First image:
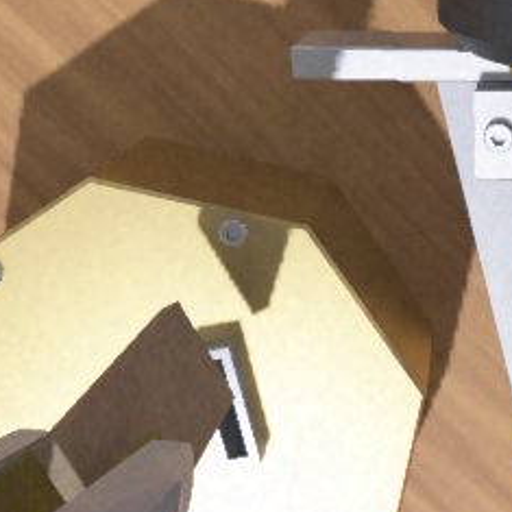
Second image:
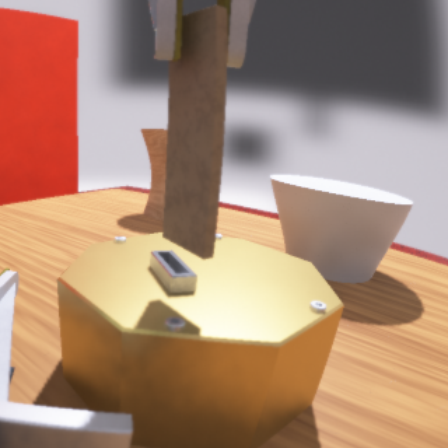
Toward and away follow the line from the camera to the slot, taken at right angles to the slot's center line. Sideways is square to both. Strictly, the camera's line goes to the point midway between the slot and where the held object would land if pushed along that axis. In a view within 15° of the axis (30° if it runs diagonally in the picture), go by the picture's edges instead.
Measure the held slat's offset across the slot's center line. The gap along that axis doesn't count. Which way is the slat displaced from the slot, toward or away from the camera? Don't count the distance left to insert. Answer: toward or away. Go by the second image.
toward
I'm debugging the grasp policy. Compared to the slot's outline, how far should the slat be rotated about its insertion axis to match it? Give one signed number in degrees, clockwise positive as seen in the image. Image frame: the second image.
15.8°
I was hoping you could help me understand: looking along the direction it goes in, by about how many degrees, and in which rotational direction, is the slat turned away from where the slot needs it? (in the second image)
15.8° counterclockwise
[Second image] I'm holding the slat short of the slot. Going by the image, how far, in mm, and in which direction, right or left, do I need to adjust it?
4.1 mm, left
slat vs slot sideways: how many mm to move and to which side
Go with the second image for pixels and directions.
4.1 mm, left
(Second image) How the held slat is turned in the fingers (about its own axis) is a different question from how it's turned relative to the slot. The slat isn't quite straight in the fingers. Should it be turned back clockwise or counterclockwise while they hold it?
It should be turned back clockwise, 30.3 degrees.
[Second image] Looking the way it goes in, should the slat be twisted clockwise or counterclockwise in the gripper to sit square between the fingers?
It should be twisted clockwise in the gripper.
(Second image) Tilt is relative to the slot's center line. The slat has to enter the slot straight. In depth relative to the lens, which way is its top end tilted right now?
Toward the lens
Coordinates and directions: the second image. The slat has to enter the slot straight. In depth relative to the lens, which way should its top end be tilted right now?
Away from the lens
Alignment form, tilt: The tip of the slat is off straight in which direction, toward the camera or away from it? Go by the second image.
The tip is off straight by 2.3° away from the camera.
